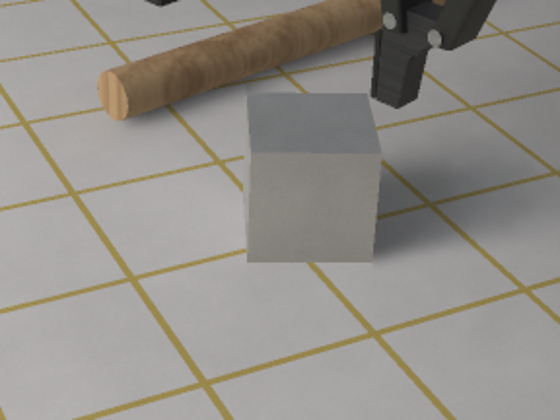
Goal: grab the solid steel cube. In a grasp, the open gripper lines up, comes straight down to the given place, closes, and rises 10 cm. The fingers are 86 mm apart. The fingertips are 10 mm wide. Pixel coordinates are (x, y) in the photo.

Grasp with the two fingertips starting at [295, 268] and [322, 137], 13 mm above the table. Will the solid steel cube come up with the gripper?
Yes
